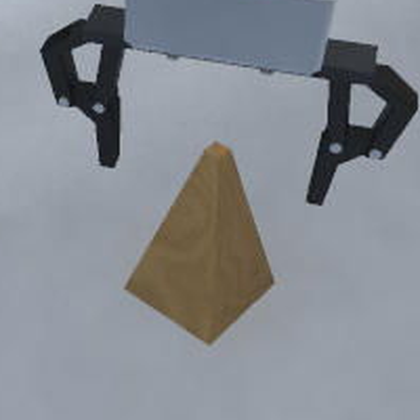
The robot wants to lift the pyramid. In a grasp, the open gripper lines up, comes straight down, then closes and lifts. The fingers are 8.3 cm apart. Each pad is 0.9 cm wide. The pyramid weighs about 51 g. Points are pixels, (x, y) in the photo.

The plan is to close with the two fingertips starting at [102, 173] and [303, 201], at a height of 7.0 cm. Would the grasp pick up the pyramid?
No
